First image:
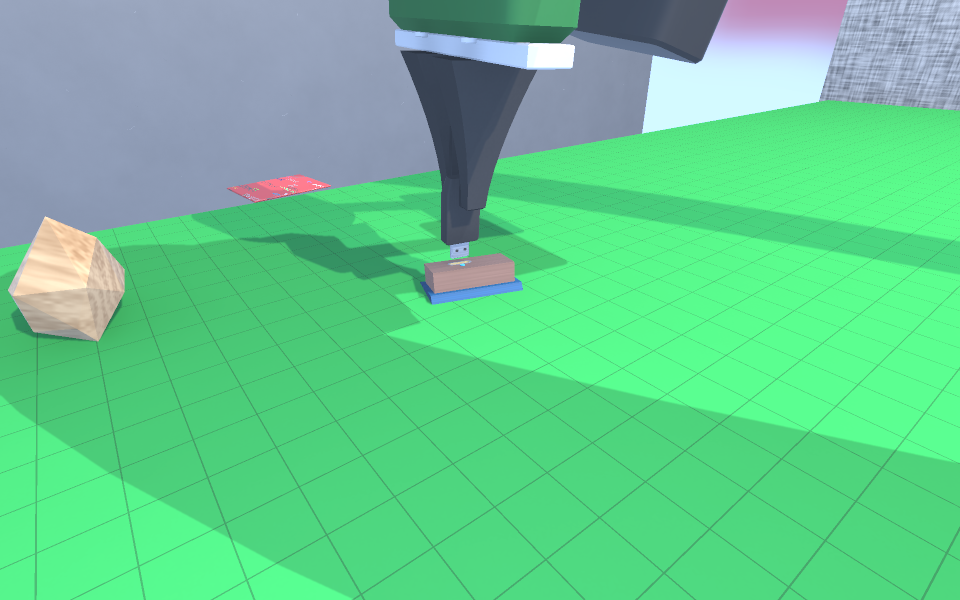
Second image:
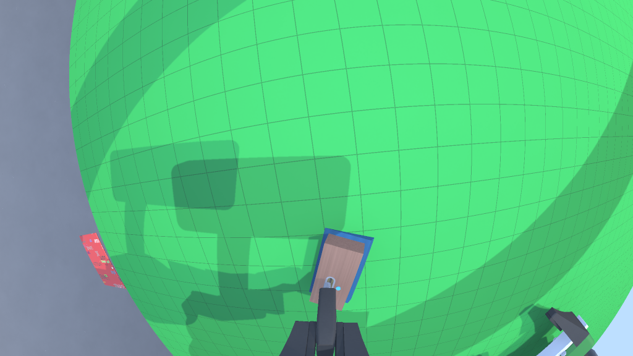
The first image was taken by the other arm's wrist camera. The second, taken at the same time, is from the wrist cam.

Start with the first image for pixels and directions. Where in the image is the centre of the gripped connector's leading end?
[459, 256]

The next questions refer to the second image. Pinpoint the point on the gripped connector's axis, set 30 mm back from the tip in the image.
[325, 346]

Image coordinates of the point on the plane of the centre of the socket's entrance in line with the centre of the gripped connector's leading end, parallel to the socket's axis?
[329, 285]

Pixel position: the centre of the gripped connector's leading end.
[327, 289]

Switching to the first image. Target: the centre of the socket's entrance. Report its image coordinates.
[459, 262]

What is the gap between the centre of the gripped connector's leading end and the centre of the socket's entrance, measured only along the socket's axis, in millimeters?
3 mm

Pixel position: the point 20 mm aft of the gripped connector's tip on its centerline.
[460, 209]

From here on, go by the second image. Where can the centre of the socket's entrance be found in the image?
[328, 285]

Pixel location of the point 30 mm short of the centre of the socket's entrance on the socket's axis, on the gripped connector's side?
[309, 338]

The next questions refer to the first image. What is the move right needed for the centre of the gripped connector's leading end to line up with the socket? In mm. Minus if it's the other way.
0

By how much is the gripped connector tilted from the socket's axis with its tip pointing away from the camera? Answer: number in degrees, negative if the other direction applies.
10

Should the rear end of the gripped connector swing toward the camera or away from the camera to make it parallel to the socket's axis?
away

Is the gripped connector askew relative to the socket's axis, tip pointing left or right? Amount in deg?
left, 5°

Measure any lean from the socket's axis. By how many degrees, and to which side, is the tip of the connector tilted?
5° to the left

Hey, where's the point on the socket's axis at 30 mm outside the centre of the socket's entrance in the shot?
[454, 188]

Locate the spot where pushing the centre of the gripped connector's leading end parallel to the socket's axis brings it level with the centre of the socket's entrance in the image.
[459, 262]

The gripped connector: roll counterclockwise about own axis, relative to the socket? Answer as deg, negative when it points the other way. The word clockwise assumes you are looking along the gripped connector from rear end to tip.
11

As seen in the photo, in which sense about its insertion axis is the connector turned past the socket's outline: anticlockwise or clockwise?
anticlockwise
